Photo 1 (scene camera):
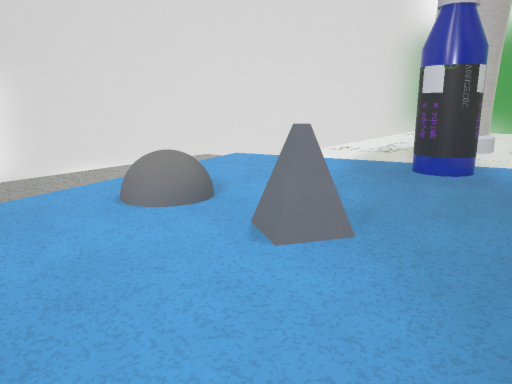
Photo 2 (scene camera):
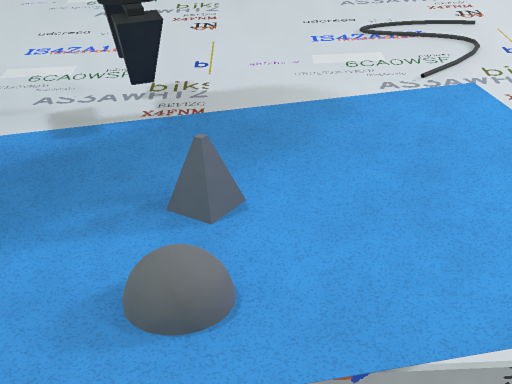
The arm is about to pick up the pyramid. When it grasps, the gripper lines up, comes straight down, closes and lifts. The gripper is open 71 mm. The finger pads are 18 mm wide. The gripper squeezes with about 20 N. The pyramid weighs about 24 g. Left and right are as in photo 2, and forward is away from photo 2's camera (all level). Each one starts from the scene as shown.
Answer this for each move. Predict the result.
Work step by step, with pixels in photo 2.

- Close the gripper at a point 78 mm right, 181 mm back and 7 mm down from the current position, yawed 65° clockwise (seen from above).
Open fingertips: (174, 188) and (264, 151)
Their height above the table: 31 mm
Way in: clear.
The fingers overlap it by 5 mm from their tips.
They meet a corner or a slope.
That's too steep for friction to hold.
Answer: It slips out as the fingers close.

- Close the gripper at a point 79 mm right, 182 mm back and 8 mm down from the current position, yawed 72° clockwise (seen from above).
Open fingertips: (172, 187) and (269, 155)
Their height above the table: 30 mm
Way in: clear.
The fingers overlap it by 5 mm from their tips.
They only catch its edge, so the first finger pushes it aside.
Answer: A finger catches its edge, and pushes it aside.
